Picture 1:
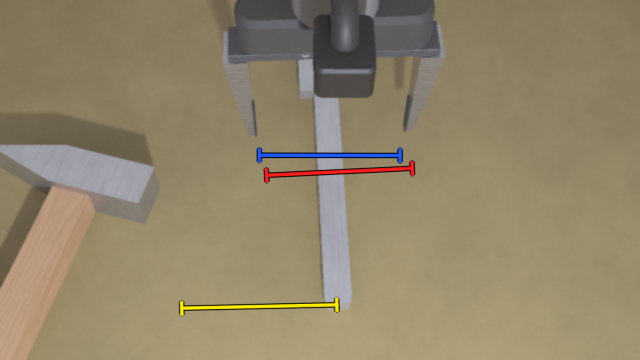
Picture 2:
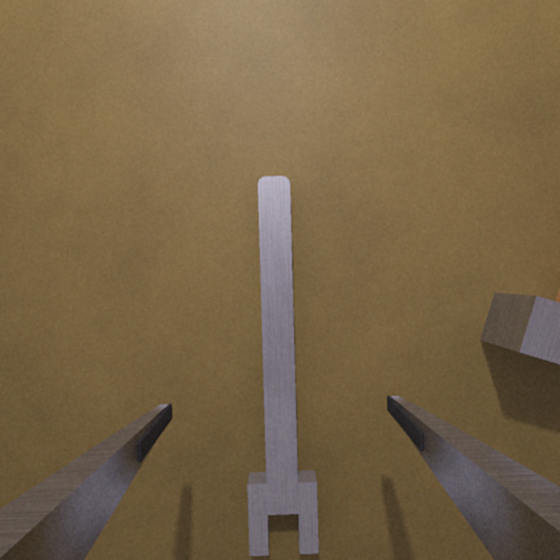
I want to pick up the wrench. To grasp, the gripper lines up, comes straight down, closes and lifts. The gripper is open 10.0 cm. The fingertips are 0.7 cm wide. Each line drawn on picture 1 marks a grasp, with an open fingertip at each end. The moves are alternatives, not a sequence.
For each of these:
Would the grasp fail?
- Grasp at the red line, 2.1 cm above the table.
Yes.
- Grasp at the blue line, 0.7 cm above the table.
No.
